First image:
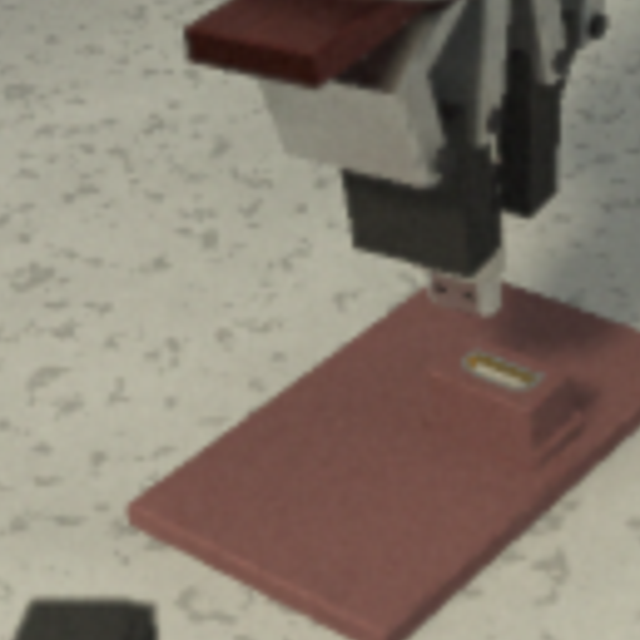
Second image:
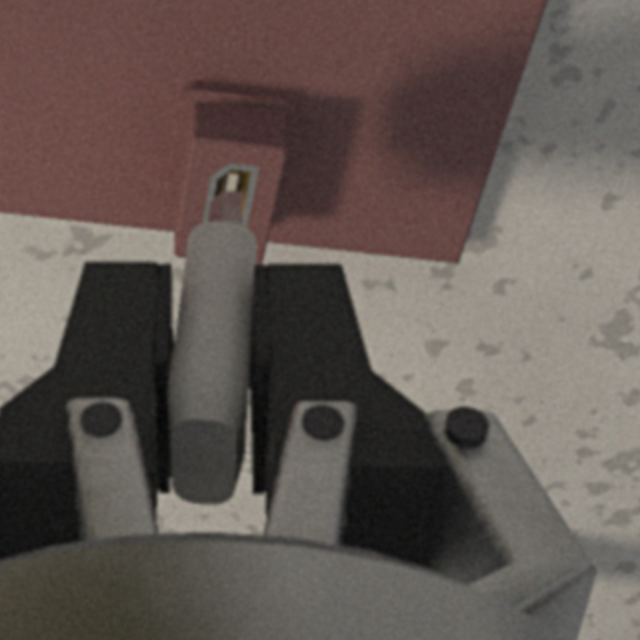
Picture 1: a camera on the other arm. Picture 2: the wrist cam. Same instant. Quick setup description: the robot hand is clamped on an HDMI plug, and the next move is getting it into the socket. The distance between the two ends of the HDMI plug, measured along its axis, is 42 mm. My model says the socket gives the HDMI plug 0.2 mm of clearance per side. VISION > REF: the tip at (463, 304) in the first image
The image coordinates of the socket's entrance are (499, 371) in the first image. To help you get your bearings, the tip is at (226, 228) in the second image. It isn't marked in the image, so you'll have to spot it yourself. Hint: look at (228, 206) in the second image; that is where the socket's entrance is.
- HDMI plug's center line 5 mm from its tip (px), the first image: (460, 282)
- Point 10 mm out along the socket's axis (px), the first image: (497, 327)
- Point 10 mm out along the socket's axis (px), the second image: (228, 249)
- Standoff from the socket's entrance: 13.3 mm
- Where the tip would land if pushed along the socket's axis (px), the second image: (225, 171)
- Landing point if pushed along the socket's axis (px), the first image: (466, 363)

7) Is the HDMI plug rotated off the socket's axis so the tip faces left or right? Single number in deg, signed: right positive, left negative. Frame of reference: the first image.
+3

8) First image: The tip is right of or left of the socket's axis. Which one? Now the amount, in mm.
6.1 mm left

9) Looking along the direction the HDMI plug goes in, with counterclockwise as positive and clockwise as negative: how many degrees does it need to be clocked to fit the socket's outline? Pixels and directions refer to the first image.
-8°

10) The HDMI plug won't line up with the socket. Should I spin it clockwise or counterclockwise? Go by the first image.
Spin it 8° clockwise.

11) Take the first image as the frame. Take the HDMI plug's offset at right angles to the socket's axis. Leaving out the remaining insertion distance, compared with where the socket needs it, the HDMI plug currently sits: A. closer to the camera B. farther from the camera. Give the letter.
B

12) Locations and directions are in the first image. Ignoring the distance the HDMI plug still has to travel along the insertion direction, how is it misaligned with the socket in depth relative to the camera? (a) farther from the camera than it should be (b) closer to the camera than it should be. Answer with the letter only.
a
